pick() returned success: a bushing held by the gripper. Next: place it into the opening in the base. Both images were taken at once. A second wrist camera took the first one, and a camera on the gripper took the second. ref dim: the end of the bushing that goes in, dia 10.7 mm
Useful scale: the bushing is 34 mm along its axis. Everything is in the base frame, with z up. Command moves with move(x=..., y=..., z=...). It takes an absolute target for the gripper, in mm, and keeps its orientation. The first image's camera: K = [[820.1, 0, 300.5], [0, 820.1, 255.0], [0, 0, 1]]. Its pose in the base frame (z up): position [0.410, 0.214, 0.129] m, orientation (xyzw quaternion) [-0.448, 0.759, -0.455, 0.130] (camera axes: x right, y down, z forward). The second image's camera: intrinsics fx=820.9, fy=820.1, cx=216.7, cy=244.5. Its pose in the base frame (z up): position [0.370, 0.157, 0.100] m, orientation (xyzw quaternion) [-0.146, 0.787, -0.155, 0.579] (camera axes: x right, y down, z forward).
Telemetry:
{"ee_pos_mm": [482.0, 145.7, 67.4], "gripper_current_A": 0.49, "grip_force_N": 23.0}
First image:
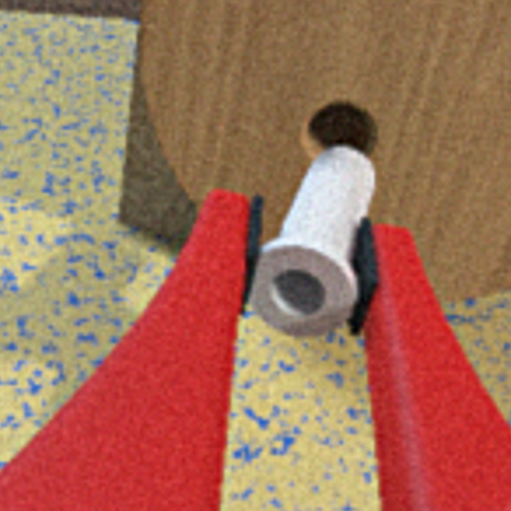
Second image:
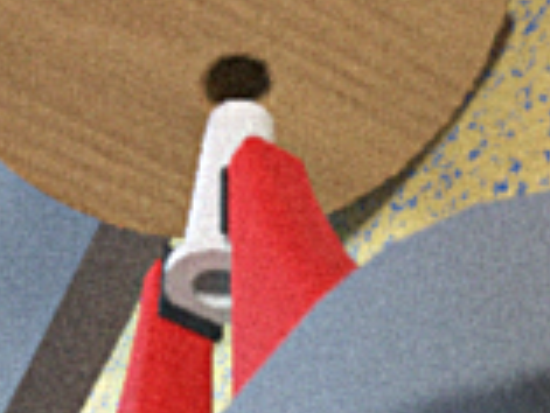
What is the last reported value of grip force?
23.0 N

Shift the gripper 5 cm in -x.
move(x=432.0, y=145.7, z=67.4)
